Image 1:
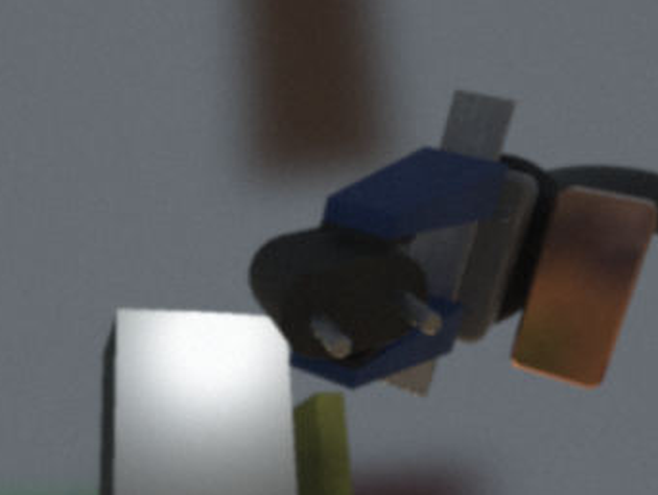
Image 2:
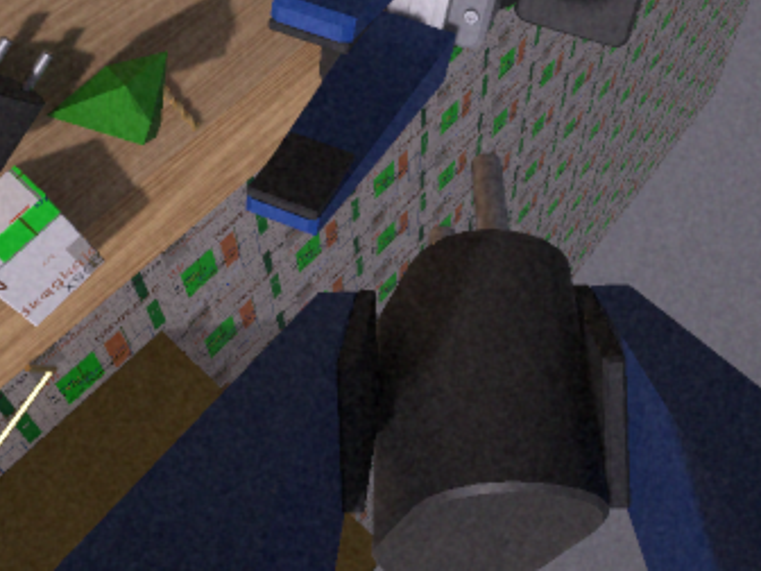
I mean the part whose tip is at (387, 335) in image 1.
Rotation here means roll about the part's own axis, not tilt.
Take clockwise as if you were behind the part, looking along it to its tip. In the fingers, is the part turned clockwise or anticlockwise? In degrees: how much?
clockwise, 21 degrees

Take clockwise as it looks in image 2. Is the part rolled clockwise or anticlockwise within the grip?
clockwise

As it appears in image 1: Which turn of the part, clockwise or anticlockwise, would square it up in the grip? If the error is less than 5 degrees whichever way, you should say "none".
clockwise

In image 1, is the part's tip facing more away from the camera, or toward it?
toward

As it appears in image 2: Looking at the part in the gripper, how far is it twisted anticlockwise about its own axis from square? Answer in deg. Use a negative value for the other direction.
-21
